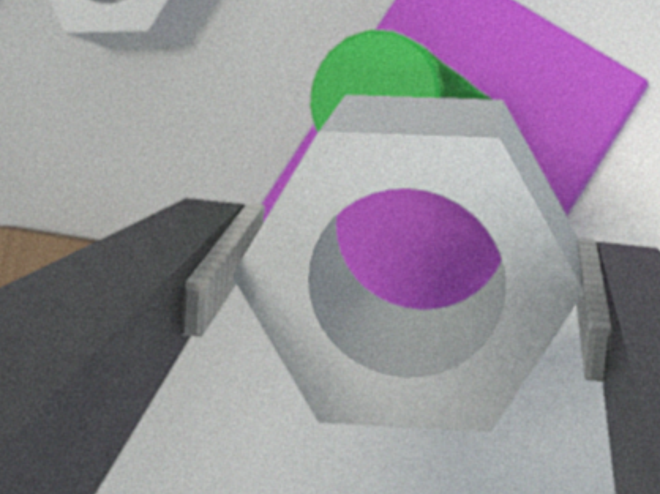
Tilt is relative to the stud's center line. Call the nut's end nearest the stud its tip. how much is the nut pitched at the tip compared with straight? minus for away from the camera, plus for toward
-16°

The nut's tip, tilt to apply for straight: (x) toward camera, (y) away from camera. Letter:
x

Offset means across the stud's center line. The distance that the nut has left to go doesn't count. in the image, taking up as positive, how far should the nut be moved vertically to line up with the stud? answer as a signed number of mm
+14 mm

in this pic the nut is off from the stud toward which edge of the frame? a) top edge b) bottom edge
b

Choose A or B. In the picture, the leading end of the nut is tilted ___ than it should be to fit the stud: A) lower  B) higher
B

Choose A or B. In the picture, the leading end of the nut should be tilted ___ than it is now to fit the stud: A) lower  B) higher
A

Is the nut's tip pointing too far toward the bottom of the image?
No

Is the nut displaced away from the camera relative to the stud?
No

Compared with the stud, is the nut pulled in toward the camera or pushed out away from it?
Pulled in
